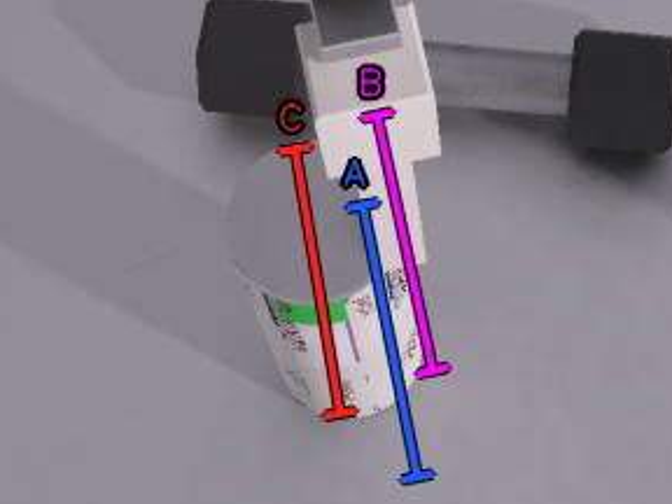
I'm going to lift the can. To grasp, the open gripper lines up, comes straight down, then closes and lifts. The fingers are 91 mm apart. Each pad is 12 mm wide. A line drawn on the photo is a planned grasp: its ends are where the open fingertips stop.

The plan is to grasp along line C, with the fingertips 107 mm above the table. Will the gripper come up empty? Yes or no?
No
